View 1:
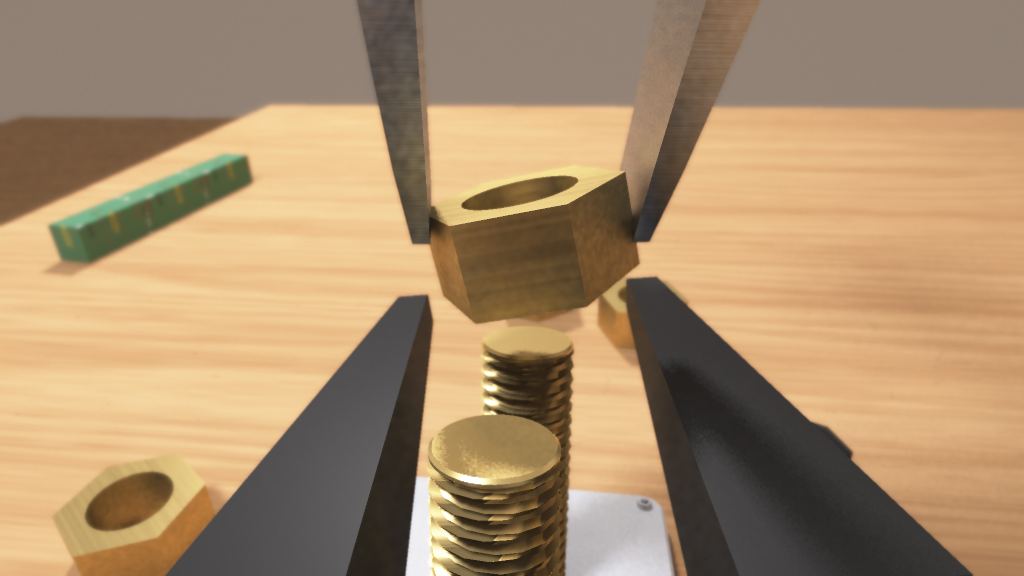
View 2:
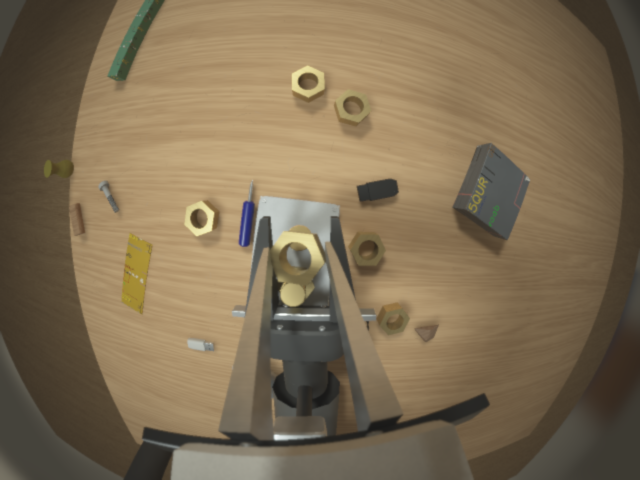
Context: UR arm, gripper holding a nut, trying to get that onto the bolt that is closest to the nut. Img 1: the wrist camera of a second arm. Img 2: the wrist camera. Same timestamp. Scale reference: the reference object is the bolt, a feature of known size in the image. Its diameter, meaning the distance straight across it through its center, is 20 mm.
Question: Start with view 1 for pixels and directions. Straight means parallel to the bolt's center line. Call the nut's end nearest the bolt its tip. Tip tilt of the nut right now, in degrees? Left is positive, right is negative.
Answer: -13°
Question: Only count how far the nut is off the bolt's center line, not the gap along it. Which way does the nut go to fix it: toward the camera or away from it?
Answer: Away from the camera, 12 mm.
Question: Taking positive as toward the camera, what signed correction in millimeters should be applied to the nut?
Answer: -12 mm
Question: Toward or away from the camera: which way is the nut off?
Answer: Toward the camera
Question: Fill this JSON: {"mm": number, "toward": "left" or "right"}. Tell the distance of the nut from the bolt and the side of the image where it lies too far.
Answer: {"mm": 2, "toward": "right"}
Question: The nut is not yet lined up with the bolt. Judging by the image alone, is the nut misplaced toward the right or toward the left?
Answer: Toward the right
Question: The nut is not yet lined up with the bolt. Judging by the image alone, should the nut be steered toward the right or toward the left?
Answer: Toward the left
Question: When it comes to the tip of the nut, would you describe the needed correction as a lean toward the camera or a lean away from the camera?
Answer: Toward
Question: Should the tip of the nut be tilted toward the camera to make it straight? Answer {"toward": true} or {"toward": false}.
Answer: {"toward": true}
